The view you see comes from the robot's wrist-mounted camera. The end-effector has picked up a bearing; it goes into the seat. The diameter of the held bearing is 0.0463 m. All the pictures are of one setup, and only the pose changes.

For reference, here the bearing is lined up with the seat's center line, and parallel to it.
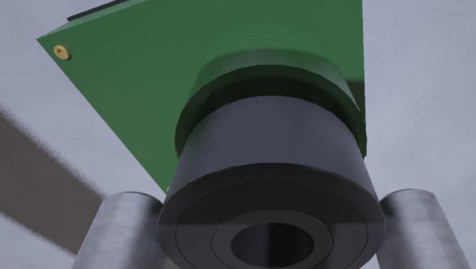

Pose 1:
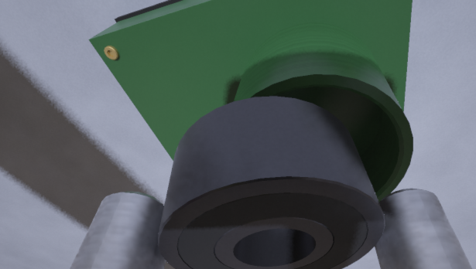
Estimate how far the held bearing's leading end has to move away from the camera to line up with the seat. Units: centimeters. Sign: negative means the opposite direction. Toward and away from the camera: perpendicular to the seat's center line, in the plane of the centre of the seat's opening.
0.3
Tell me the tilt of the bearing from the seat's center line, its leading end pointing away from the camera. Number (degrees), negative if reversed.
-5
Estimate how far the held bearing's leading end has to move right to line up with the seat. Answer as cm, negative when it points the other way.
1.2
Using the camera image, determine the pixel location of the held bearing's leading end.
(267, 174)
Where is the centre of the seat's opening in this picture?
(313, 167)
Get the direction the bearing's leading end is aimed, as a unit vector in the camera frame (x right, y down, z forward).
[-0.10, -0.77, 0.63]

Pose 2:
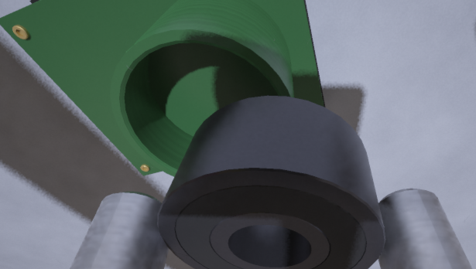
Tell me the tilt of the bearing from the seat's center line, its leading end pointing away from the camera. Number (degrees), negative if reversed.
-1
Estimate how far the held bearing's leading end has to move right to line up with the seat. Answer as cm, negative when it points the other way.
-2.1
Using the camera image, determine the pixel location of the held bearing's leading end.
(277, 176)
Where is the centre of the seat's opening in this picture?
(207, 127)
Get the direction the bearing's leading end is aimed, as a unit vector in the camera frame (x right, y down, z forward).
[0.07, -0.74, 0.67]

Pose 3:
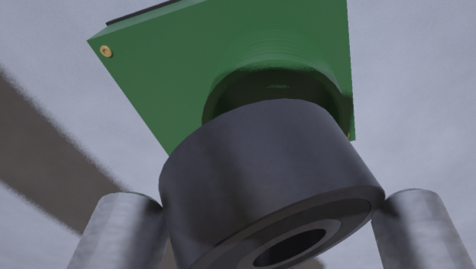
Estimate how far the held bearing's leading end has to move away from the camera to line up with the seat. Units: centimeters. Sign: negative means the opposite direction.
1.0
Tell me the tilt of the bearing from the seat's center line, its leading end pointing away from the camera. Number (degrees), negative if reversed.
-15
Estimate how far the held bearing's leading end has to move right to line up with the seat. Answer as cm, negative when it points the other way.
0.6
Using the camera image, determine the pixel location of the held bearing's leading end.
(255, 172)
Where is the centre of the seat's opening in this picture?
(276, 134)
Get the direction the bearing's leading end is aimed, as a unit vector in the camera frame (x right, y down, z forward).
[-0.39, -0.80, 0.45]

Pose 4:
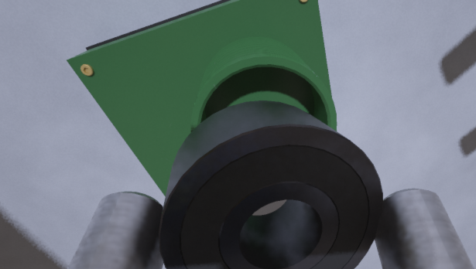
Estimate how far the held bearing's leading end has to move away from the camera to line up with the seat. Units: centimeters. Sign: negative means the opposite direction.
0.1
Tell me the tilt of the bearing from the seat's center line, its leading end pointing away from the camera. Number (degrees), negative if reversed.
8
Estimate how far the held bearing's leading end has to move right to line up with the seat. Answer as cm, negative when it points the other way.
0.5
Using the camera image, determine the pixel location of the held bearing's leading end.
(261, 188)
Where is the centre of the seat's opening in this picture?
(266, 135)
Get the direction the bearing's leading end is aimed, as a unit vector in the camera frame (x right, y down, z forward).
[-0.25, -0.46, 0.85]

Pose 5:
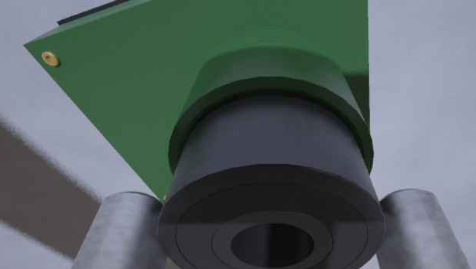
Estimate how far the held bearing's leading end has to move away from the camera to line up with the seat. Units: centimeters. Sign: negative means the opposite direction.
0.0
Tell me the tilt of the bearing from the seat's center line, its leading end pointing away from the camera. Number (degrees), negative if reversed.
0
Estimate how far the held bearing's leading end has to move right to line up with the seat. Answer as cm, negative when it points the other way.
0.0
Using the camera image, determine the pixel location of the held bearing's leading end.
(272, 177)
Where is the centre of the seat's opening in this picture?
(272, 174)
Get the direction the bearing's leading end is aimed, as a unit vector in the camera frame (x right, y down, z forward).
[-0.02, -0.72, 0.70]
